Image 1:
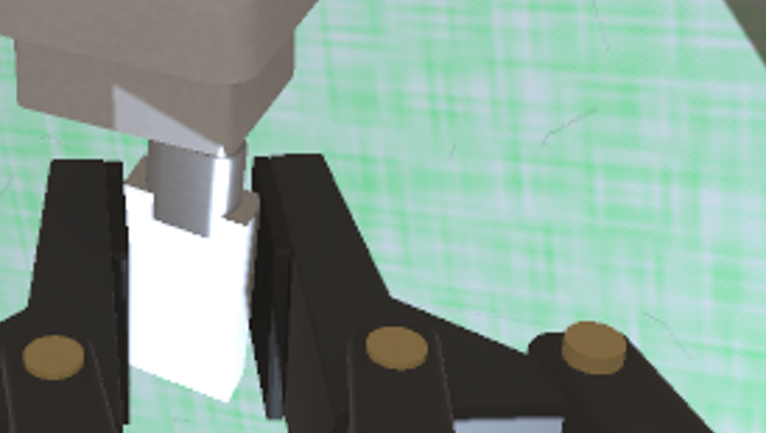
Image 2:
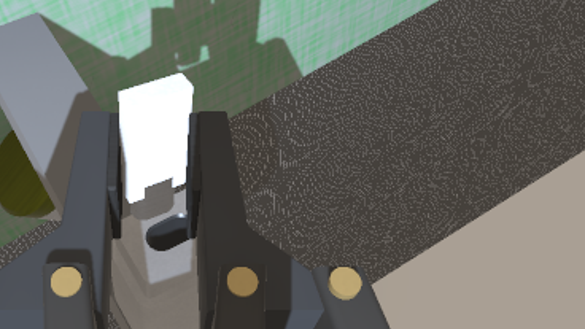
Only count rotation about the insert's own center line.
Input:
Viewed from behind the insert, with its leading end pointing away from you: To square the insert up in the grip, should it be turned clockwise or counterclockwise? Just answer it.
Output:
Clockwise
